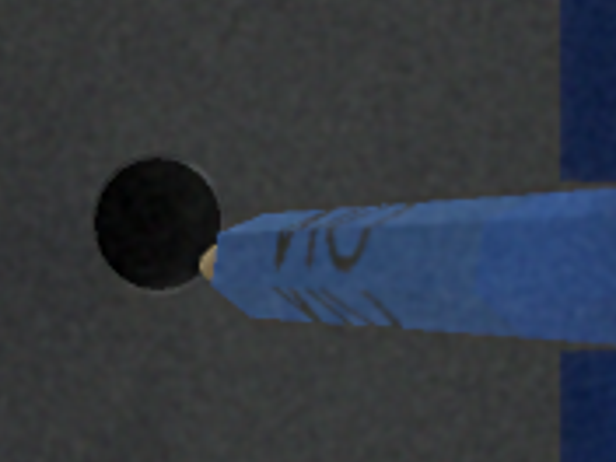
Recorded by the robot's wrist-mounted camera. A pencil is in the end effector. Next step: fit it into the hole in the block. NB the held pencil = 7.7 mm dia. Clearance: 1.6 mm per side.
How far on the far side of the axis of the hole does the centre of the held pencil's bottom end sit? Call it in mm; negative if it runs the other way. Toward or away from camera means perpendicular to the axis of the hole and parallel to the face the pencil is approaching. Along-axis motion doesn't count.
2.4

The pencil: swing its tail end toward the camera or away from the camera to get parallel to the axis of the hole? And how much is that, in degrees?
0 degrees

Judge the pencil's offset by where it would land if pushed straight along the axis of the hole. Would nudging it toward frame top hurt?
No

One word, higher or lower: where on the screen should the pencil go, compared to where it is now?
higher
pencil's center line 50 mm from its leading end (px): (518, 265)
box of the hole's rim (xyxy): [96, 157, 223, 290]
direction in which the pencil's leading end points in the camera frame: [-0.18, 0.00, 0.98]
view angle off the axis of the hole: 19 degrees
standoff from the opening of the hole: 2.5 mm
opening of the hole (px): (160, 223)
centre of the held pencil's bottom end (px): (200, 265)
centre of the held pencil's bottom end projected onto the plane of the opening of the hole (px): (190, 265)
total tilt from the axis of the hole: 0 degrees
